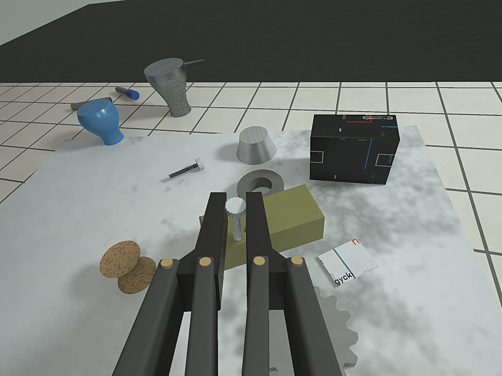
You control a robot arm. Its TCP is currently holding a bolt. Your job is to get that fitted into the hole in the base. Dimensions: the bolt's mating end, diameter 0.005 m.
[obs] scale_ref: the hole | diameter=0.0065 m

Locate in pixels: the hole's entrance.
(248, 228)
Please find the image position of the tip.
(237, 237)
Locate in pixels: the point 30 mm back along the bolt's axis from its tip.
(236, 210)
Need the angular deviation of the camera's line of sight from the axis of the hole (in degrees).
35 degrees
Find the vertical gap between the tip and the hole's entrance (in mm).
0.5 mm
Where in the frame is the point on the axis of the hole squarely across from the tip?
(247, 228)
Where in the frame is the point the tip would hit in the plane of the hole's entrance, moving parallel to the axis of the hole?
(237, 238)
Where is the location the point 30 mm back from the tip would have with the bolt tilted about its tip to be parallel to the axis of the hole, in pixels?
(227, 209)
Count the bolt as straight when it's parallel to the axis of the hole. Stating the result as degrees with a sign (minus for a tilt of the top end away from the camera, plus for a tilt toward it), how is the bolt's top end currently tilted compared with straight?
+3°
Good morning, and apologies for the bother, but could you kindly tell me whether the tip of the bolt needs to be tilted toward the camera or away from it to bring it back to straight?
Toward
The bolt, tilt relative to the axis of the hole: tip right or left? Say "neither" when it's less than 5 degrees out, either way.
Left
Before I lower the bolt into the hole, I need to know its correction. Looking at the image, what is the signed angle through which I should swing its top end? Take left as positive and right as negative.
9°
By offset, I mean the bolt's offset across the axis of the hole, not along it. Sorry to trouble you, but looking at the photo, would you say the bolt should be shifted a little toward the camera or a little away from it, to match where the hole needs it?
away
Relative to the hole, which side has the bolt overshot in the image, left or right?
Left
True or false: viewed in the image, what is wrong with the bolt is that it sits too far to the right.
False
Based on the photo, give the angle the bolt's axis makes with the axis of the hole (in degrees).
9 degrees
